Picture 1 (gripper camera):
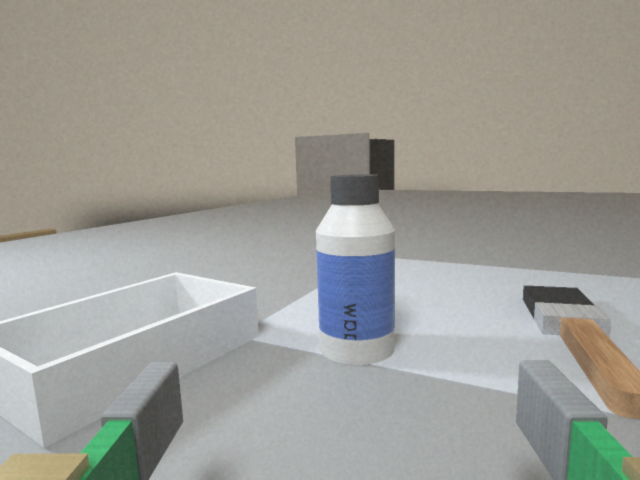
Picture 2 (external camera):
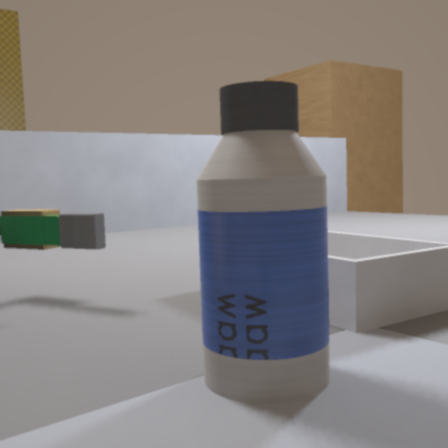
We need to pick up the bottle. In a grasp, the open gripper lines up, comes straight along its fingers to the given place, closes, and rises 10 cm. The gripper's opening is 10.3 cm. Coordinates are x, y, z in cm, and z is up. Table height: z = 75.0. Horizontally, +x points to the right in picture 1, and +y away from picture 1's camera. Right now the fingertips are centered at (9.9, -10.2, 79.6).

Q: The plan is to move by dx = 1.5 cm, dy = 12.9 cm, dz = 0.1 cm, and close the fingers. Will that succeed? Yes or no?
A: Yes

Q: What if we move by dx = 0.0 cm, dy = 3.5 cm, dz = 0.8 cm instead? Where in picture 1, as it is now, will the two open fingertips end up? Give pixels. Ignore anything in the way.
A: (208, 326) and (476, 323)
